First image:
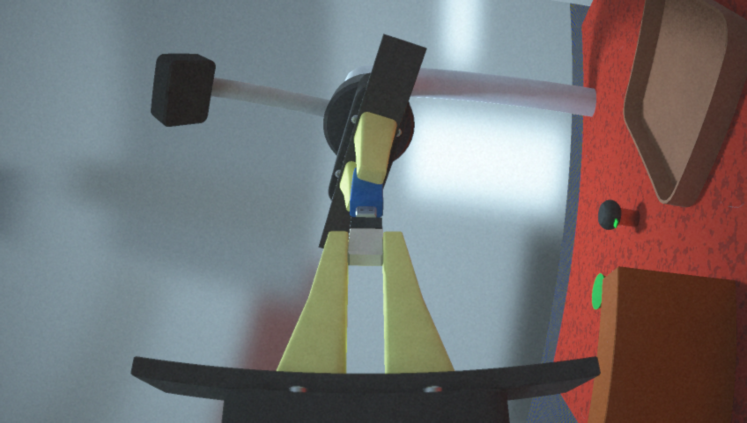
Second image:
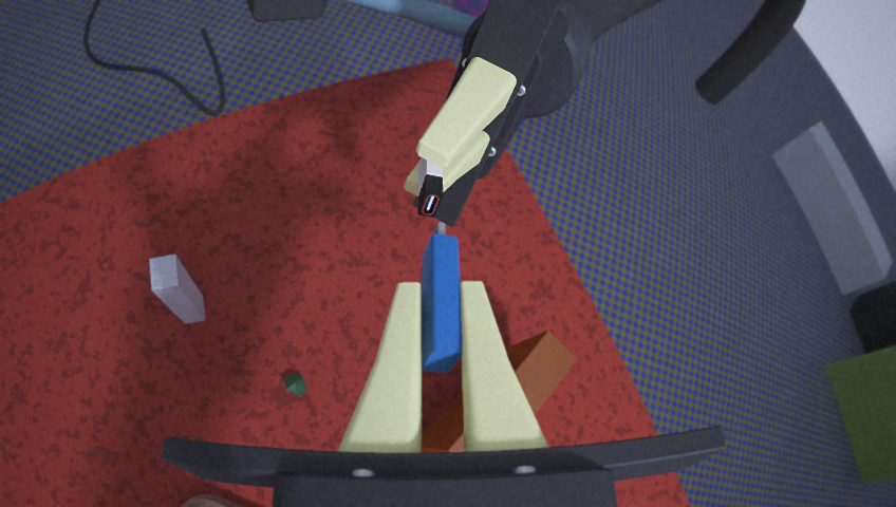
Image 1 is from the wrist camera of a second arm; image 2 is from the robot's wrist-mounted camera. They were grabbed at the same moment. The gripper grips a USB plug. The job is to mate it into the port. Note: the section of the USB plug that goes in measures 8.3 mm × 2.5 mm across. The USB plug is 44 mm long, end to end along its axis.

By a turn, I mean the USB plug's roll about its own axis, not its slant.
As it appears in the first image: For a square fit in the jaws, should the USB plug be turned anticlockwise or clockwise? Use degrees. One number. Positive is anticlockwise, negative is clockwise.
-16
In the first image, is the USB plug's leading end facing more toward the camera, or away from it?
toward
